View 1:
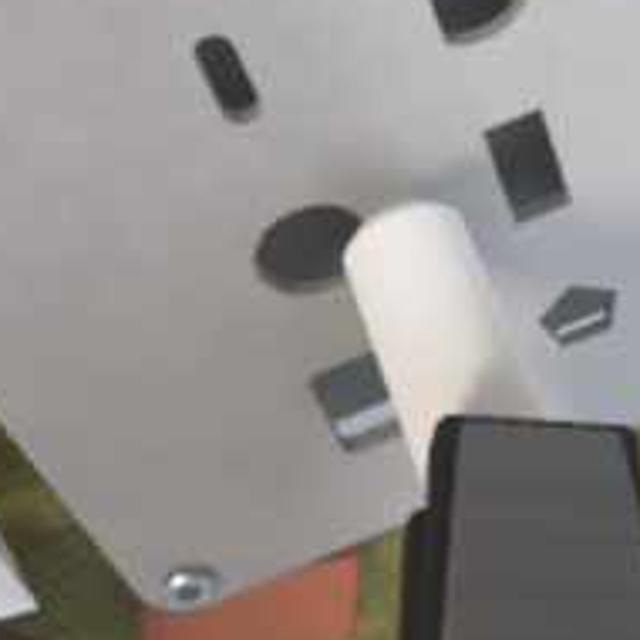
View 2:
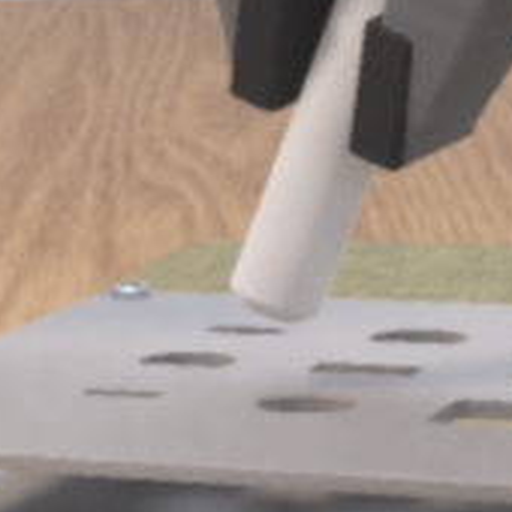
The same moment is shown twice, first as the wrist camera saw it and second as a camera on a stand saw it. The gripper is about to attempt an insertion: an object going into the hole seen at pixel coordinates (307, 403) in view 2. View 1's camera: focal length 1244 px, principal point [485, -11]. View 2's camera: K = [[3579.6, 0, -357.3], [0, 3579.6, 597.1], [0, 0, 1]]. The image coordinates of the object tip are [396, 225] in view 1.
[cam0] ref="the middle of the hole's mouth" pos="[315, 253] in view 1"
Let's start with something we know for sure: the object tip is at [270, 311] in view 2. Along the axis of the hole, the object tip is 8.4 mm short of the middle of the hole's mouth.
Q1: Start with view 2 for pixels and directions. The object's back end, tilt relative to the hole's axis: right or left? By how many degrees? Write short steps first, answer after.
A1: Leading end at [270, 311]
20 mm back along its center line: [334, 142]
If it were straight, that would be at [270, 130]
The difference has a component of 63.9 px right
At about 9.32 px/mm, that's 63.9 / 9.32 = 6.9 mm
Its back end leans asin(6.9 / 20) = 20° that way, so its leading end points left
Answer: right, 20°

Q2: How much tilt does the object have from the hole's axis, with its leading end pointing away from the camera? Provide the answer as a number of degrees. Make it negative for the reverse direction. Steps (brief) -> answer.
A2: If it were straight, the object would be seen about 81° from end-on
It's seen about 77° from end-on
Its back end leans 81 - 77 = 4° closer to the camera, so its leading end points farther from the camera
Answer: +4

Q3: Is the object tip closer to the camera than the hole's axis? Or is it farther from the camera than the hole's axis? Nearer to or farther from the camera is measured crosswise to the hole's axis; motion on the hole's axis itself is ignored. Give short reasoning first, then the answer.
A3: View 2: leading end at [270, 311], hole at [307, 403]
View 1: leading end at [396, 225], hole at [315, 253]
Let g be the gap along the axis, d the offset away from view 2's camera, and s the offset to the right in view 2
s ≈ -4.0 mm
In view 2 it looks 10.2 mm out along the axis: 0.98 g + 0.19 d = 10.2
In view 1 it looks 7.0 mm across the axis (right is positive): 0.87 d + 0.49 s = 7.0
Solving: g = 8.4 mm, d = 10.3 mm
Answer: farther

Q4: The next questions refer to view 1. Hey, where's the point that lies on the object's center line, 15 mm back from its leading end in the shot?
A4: [460, 387]

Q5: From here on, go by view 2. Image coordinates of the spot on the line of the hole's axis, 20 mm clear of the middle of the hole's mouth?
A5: [308, 219]

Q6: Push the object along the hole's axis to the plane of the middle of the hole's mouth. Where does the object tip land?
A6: [270, 385]

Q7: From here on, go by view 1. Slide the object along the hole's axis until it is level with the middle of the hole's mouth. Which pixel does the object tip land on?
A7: [378, 164]

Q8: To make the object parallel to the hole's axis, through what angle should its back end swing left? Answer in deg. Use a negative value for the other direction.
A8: +5

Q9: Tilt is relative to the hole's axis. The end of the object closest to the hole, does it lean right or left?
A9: It leans left.
